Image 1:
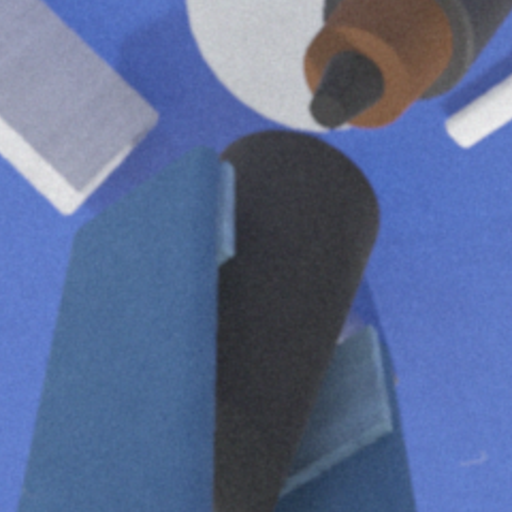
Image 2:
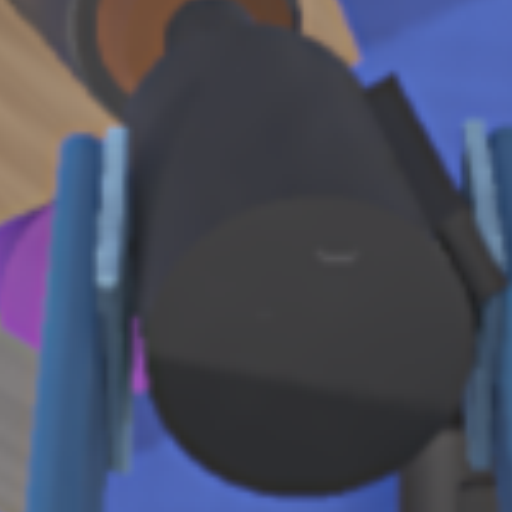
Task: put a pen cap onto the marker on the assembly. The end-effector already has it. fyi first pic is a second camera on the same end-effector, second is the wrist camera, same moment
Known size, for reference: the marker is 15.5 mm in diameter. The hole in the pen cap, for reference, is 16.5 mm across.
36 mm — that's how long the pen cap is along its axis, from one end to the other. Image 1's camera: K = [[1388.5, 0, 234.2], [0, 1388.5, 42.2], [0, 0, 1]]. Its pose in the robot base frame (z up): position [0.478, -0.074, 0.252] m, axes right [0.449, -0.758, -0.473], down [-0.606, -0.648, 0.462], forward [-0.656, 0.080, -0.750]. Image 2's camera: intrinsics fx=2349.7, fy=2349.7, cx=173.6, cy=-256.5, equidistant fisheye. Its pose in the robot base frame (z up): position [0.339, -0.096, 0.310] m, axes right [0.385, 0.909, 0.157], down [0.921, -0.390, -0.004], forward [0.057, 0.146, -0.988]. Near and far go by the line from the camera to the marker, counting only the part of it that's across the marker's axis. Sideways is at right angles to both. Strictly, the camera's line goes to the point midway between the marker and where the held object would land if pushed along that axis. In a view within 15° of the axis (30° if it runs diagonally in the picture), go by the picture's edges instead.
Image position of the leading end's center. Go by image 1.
(293,203)
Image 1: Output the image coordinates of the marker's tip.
(326,112)
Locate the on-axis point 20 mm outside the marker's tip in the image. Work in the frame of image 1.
(245,208)
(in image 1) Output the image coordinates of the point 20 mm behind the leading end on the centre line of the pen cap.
(233,330)
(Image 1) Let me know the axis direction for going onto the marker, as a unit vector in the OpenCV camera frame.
[0.47, -0.46, 0.75]
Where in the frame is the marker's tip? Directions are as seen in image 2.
(228,53)
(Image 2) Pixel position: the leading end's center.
(248,148)
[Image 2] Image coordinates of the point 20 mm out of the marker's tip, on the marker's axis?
(279,89)
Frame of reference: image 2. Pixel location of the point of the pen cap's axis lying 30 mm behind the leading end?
(297,309)
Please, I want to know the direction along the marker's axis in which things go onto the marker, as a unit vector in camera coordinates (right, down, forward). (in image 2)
[-0.16, 0.00, 0.99]
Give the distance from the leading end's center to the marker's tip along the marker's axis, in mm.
18.2 mm
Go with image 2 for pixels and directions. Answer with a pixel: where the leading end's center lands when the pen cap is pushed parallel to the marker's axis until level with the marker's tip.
(204,110)
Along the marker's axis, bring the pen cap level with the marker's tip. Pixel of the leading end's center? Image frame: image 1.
(364,115)
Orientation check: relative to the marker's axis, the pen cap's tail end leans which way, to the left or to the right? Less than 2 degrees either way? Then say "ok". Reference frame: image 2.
left
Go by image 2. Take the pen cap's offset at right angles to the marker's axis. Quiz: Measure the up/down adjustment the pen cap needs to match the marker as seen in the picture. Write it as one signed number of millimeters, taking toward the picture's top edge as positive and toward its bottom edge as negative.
+4.4 mm
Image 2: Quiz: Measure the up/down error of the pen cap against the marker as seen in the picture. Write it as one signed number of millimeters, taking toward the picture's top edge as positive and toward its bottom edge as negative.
-4.4 mm
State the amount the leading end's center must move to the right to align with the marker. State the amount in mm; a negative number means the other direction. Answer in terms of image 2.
+1.9
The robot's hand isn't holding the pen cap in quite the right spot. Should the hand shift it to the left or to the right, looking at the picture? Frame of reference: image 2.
It should shift it to the right.
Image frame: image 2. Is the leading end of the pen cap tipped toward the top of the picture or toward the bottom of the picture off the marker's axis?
up
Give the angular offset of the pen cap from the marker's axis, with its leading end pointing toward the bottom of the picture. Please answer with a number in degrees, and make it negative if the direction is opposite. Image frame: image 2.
-9
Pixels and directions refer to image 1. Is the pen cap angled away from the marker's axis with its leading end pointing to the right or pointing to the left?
left
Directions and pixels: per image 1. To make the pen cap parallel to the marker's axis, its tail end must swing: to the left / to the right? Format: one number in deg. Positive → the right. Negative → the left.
-8
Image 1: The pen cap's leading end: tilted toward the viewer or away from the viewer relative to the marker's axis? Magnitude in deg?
away, 6 degrees
